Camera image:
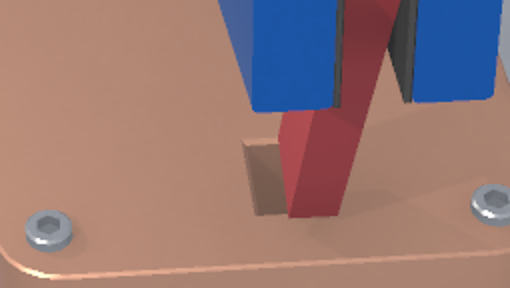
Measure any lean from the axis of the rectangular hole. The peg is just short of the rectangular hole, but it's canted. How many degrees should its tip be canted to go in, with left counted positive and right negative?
-4°
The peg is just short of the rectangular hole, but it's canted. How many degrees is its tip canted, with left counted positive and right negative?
+4°
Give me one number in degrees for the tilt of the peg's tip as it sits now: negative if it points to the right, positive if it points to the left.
+4°
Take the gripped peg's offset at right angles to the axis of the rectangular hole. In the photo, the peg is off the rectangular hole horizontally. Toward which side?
The right side
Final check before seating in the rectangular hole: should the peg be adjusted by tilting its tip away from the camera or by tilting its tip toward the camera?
It should be adjusted by tilting its tip 22° toward the camera.
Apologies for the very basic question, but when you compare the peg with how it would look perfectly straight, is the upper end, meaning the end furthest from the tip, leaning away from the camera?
No
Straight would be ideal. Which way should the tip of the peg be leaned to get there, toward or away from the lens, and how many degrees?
Toward the lens, 22°
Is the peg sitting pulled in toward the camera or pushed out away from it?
Pulled in toward the camera, 2.6 mm.
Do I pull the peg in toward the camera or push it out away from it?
Push it out away from the camera, 2.6 mm.
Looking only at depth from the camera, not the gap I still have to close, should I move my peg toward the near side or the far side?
Toward the far side.
